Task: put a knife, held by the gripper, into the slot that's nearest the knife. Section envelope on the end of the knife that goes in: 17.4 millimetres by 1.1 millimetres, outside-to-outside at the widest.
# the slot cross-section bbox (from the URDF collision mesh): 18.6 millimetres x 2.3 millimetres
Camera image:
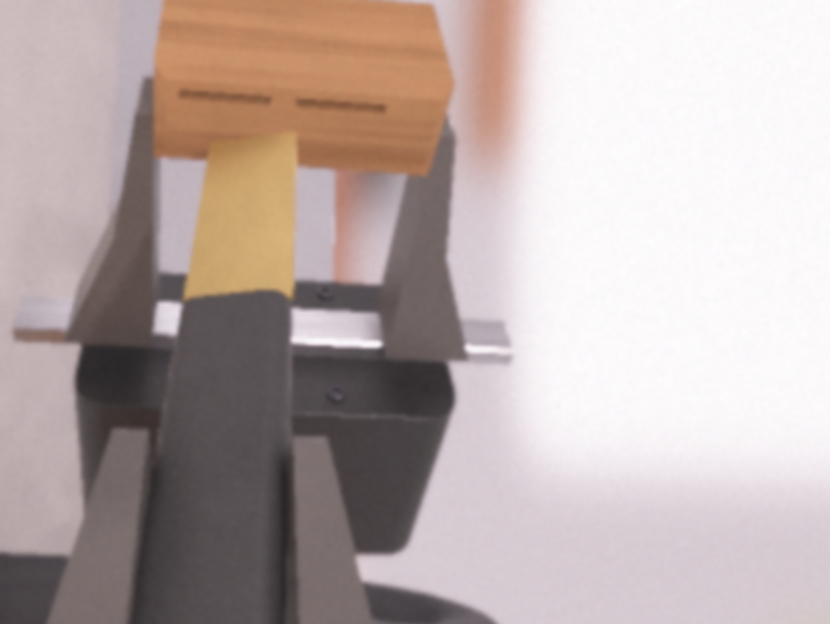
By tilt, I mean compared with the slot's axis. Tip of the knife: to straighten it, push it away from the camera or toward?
Toward

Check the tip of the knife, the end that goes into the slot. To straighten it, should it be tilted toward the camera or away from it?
Toward the camera

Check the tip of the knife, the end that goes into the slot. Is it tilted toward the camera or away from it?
Away from it

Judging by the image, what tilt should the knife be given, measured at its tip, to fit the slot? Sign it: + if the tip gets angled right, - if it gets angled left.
-3°

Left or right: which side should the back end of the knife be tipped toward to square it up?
Right

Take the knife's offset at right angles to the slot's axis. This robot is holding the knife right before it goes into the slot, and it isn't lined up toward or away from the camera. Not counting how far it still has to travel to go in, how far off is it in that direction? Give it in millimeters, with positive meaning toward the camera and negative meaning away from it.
-4 mm

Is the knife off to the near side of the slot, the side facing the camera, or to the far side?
far

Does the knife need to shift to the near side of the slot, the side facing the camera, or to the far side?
near

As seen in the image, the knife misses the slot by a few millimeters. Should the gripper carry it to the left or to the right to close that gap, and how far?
To the left, 6 mm

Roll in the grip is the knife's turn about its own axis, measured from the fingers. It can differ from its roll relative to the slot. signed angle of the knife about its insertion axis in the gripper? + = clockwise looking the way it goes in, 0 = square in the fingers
-15°

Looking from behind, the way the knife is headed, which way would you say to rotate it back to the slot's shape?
Clockwise.

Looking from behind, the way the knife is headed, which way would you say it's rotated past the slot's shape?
Counterclockwise.
